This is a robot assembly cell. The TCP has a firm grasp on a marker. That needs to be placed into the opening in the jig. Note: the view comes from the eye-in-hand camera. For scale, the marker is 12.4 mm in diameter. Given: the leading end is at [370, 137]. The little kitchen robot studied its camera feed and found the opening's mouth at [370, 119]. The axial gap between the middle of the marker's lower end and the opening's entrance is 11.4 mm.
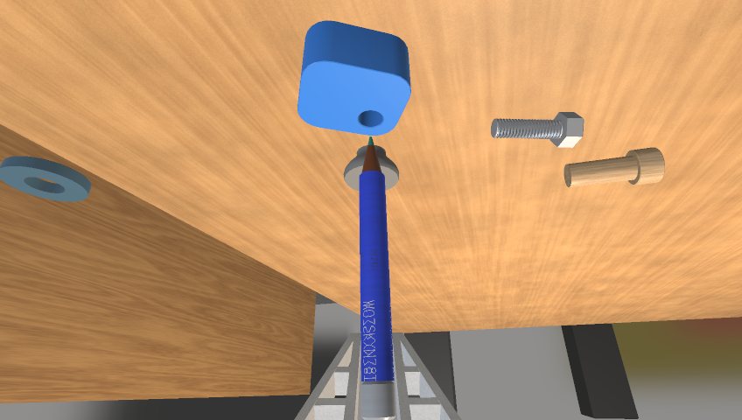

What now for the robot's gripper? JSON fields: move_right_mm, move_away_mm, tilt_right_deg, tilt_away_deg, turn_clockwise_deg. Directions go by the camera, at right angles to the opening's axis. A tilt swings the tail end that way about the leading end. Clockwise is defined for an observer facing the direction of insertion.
{"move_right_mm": 0.0, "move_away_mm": 0.0, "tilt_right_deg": -1, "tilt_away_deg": -1, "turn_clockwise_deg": 0}

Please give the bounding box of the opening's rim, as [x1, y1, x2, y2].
[358, 111, 382, 127]

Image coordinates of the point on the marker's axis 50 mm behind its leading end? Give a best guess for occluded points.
[373, 228]

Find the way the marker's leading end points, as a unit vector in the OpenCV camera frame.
[-0.03, -0.90, 0.43]

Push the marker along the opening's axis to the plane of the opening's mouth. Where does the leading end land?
[370, 119]
